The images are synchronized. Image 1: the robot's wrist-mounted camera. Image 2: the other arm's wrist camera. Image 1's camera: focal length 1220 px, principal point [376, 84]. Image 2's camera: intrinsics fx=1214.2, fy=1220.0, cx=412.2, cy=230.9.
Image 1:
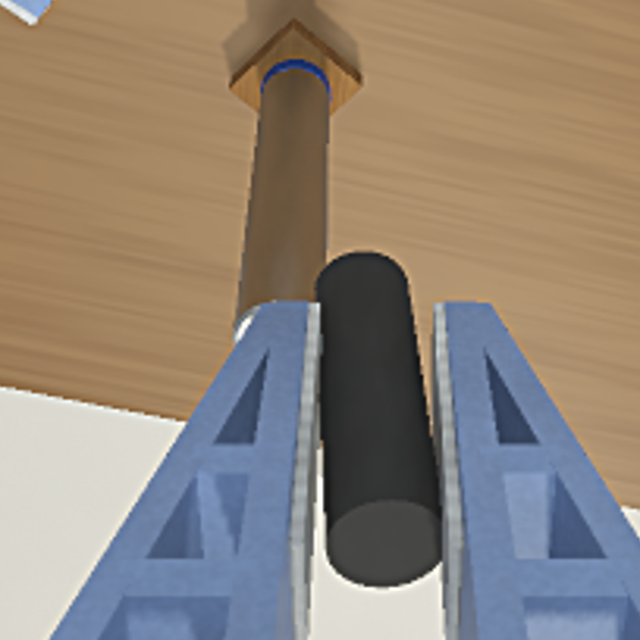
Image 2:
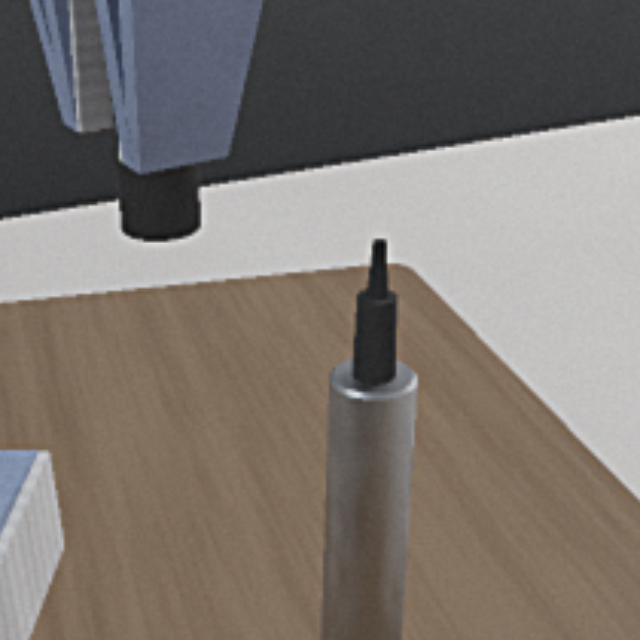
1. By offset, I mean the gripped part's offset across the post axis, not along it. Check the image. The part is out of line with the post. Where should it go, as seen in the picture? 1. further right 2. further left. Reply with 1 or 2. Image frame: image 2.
1
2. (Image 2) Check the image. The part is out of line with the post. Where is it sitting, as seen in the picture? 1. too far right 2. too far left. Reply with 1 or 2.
2
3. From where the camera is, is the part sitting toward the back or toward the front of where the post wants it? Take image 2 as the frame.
front
